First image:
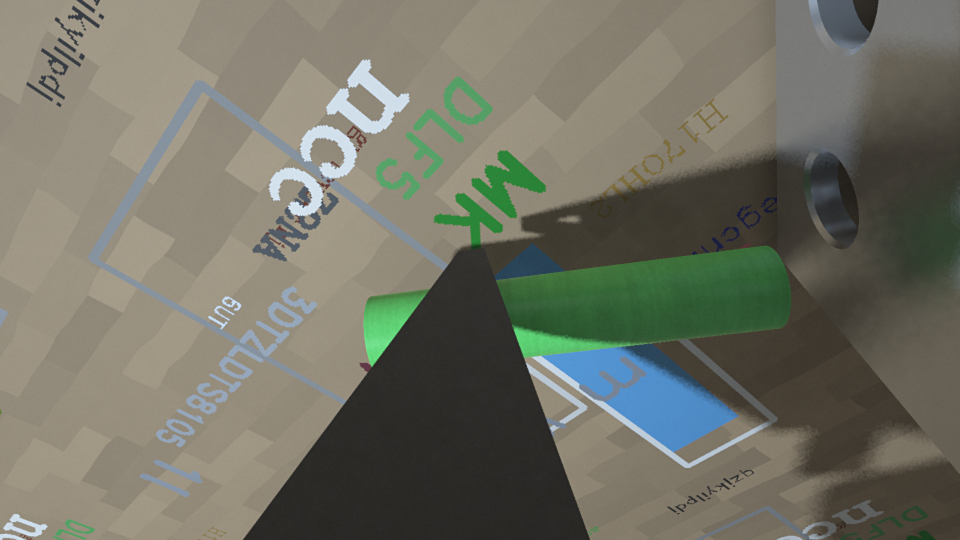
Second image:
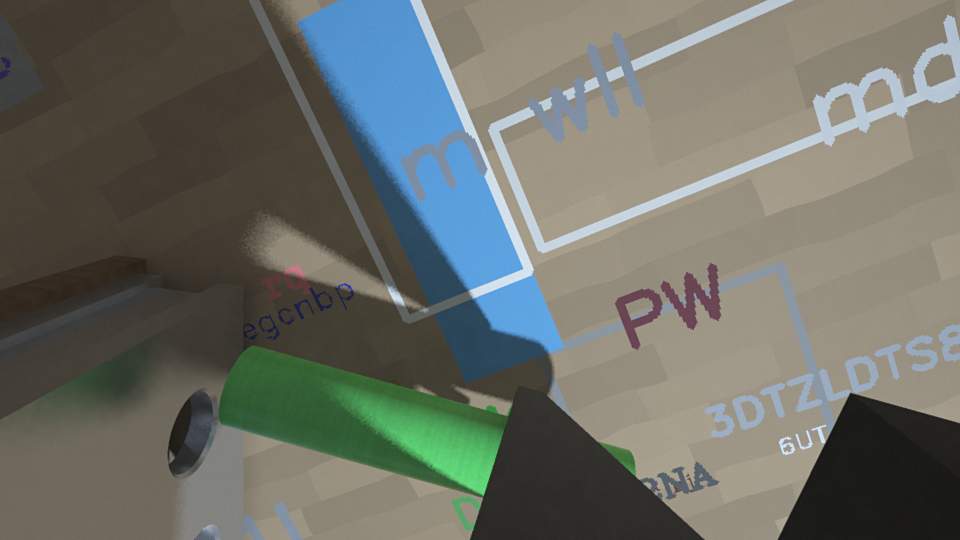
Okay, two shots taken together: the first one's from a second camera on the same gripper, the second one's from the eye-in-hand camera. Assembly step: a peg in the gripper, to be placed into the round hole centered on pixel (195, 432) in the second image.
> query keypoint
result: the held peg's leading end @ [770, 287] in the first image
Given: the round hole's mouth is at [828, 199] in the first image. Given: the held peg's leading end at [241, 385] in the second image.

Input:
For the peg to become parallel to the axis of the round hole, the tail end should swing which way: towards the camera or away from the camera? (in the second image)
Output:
towards
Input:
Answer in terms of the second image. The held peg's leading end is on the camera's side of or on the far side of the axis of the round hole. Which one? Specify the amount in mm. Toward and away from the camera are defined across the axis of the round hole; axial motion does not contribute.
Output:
11.0 mm to the camera's side
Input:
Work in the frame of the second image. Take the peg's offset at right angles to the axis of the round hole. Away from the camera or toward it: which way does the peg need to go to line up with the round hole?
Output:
away
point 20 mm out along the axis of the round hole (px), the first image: [720, 226]
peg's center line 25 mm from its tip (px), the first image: [645, 302]
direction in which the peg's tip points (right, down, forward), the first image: [0.99, -0.13, -0.09]
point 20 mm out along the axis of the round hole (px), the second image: [282, 444]
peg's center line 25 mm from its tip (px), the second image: [355, 417]
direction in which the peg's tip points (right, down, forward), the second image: [-0.96, -0.27, 0.00]
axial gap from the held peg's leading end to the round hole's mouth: 12.3 mm
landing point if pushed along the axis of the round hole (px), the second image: [184, 377]
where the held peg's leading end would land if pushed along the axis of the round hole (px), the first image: [834, 272]
